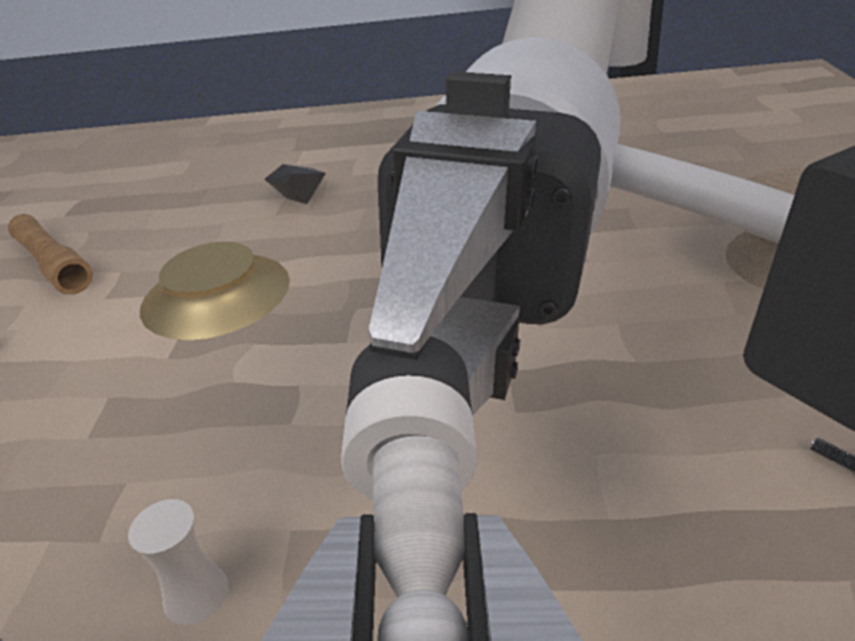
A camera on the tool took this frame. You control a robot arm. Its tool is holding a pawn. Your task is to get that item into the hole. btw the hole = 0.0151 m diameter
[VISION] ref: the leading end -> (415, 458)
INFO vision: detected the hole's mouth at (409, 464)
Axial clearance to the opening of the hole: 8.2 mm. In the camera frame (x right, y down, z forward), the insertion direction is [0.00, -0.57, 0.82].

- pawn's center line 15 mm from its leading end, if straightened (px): (416, 536)
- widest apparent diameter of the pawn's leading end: 78 px
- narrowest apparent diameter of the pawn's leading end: 42 px
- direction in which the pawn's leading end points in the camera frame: [-0.03, -0.72, 0.69]
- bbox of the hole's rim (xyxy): [366, 433, 451, 493]
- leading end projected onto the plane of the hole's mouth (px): (415, 422)

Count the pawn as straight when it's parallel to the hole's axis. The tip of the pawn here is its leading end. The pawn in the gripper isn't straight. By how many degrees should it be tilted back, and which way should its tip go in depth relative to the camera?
12°, tip away from the camera

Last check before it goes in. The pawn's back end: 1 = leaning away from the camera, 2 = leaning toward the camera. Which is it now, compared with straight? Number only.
1

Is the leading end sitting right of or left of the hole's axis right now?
right

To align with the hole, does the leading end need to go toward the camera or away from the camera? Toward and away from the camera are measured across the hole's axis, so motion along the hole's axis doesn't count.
away
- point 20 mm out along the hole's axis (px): (409, 561)
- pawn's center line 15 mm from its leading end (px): (419, 548)
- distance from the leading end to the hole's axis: 10.3 mm
